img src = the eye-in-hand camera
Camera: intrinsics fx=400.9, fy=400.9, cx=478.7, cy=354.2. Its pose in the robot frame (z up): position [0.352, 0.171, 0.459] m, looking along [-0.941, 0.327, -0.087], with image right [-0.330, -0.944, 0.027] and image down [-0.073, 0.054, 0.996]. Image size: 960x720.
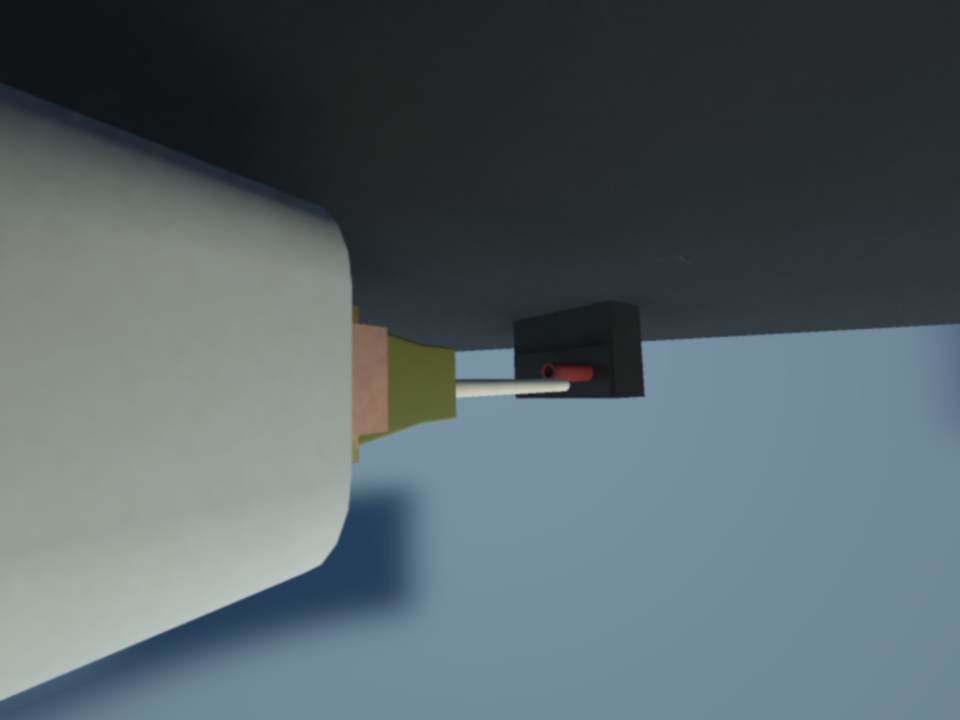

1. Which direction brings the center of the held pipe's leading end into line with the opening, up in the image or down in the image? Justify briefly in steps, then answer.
Tip at [563, 384], opening at [548, 371]
Gap along the axis ≈ 1.0 mm
Pushed straight in, it lands at [565, 384]
Its miss has a component of 13.2 px down in the image
Scale that way ≈ 1.84 px/mm
Offset = 13.2 / 1.84 = 7.2 mm
Answer: Up

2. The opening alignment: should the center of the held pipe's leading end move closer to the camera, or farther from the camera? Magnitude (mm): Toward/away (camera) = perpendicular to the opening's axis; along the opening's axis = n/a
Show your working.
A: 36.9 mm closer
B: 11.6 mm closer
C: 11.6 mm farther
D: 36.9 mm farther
Tip at [563, 384], opening at [548, 371]
Gap along the axis ≈ 1.0 mm
Pushed straight in, it lands at [565, 384]
Its miss has a component of 16.5 px closer to the camera
Scale that way ≈ 1.42 px/mm
Offset = 16.5 / 1.42 = 11.6 mm
Answer: C

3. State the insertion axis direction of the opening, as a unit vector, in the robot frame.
[-0.85, -0.53, 0.00]

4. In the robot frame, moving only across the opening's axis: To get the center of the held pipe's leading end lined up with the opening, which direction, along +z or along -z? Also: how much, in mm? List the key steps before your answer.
Move down in the image ≈ -7.2 mm, along [-0.02, 0.03, 1.00]
Move farther from the camera ≈ 11.7 mm, along [-0.53, 0.84, -0.03]
z: -7.2 × 1.0 + 11.7 × -0.03 = -7.6 mm
Answer: 7.6 mm -z

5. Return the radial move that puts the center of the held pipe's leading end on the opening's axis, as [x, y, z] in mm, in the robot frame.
[-6.1, 9.6, -7.6]

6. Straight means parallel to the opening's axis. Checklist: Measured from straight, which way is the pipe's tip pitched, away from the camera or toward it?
The tip is pitched 16° away from the camera.

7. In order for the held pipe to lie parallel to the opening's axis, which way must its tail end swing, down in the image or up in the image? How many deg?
0 degrees

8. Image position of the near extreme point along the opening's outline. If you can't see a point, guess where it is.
[553, 371]

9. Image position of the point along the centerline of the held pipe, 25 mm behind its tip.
[542, 385]

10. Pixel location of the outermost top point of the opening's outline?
[548, 365]

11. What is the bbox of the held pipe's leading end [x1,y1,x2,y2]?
[558, 378, 569, 390]

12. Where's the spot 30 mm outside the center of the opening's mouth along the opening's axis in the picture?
[508, 371]

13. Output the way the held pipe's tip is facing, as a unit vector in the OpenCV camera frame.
[0.58, 0.05, 0.81]

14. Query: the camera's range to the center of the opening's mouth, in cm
22.7 cm

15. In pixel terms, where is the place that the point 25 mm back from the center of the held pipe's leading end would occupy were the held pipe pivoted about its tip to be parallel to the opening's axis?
[530, 385]
